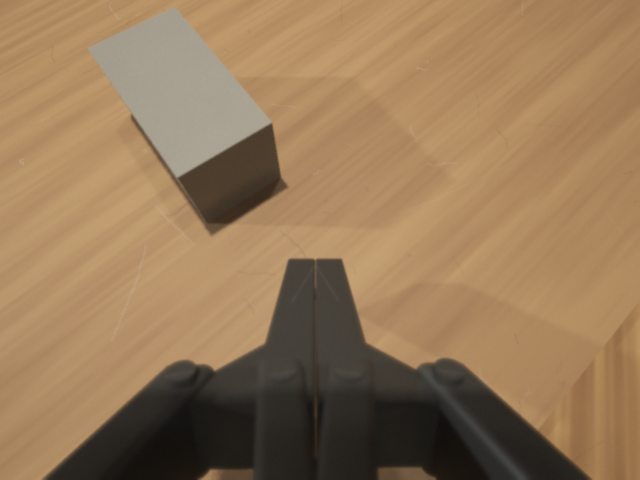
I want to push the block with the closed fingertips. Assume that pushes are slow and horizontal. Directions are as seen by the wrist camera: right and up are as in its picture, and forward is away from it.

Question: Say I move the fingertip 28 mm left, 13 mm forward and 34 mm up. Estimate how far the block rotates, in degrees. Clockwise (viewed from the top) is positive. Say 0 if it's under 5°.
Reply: 0

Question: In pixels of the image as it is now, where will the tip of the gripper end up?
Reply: (225, 164)

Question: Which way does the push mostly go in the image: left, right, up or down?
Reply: up

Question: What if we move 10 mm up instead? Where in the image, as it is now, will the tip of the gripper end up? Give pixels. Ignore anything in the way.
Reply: (315, 243)

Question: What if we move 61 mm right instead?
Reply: (540, 281)

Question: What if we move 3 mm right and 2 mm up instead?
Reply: (324, 273)

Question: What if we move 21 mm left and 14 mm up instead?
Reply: (239, 228)
